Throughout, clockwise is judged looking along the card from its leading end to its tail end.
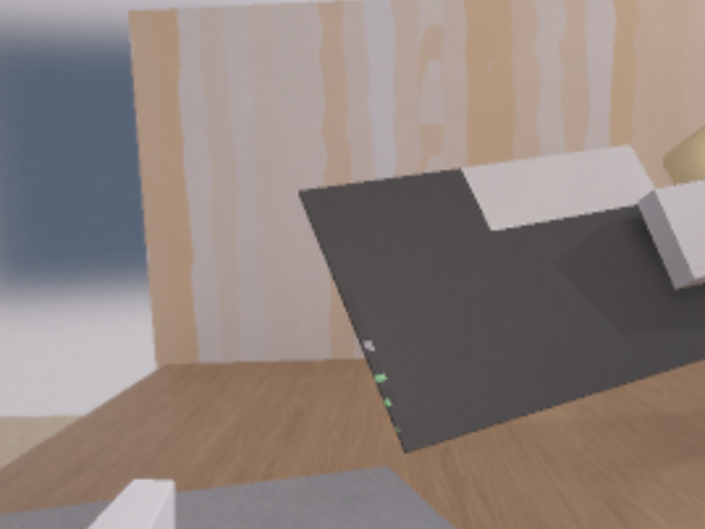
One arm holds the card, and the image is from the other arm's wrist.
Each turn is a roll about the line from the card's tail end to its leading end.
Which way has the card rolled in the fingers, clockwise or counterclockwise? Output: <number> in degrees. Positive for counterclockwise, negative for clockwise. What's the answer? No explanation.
6

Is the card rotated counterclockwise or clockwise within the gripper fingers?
counterclockwise
